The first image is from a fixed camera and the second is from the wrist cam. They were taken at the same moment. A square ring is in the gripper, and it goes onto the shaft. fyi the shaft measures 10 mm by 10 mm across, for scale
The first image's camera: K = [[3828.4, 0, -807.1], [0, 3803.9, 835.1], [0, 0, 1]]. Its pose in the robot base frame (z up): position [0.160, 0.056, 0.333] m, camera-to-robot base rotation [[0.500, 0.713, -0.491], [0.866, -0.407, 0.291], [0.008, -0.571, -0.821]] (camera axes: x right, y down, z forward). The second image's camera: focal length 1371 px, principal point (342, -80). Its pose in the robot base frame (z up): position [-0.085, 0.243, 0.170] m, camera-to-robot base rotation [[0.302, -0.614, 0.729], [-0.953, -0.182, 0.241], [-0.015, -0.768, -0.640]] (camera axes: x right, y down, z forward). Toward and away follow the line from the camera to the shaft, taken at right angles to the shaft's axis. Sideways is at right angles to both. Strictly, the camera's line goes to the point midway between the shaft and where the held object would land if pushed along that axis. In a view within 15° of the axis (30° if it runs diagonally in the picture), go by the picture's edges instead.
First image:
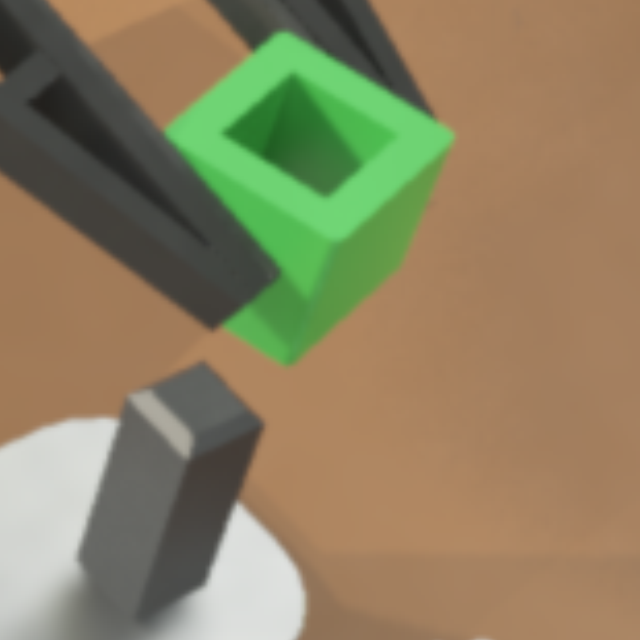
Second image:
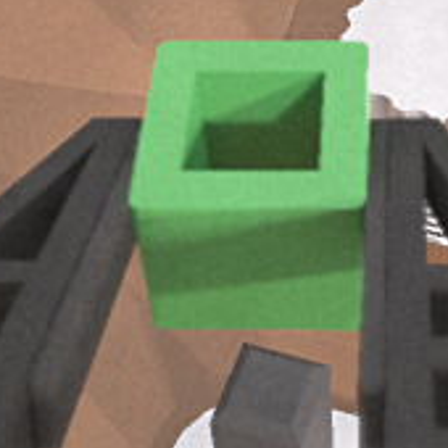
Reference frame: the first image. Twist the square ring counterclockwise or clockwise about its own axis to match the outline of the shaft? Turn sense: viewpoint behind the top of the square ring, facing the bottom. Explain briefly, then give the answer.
Across its bottom, its midline runs from (177, 210) to (347, 317)
Matched to the shaft, that would run from (197, 198) to (327, 330)
So it's rolled about 16° counterclockwise
So: clockwise
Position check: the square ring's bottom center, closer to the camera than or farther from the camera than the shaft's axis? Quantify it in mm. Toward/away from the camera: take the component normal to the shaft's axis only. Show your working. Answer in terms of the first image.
The first image: bottom at (261, 263), shaft at (198, 400)
The second image: bottom at (267, 242), shaft at (270, 386)
Let g be the gap along the axis, d the offset away from the first image's camera, and s the offset to the right in the first image
s ≈ 1.5 mm
In the first image it looks 14.2 mm out along the axis: 0.69 g + 0.72 d = 14.2
In the second image it looks 1.0 mm across the axis (right is positive): -0.97 d - 0.23 s = 1.0
Solving: g = 22.0 mm, d = -1.4 mm
So: 1.4 mm closer
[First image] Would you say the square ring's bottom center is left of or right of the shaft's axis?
right
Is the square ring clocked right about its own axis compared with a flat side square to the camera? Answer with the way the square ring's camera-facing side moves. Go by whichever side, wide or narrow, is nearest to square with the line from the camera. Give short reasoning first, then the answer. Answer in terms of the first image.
Across its bottom, its midline runs from (177, 210) to (347, 317)
Square to the camera, that would run from (162, 232) to (362, 295)
So it's rolled about 21° left
So: no
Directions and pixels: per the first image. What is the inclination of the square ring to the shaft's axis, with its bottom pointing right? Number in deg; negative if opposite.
-1
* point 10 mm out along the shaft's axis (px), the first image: (221, 333)
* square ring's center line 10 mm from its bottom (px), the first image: (288, 190)
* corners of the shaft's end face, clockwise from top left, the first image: (149, 390), (204, 364), (248, 410), (193, 436)
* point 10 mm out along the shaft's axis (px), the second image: (265, 331)
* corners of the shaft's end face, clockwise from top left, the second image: (250, 349), (313, 366), (291, 425), (226, 406)
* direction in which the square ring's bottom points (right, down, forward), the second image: [0.03, 0.78, 0.63]
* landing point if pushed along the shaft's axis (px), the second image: (278, 370)
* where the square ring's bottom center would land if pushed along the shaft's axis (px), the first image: (209, 413)
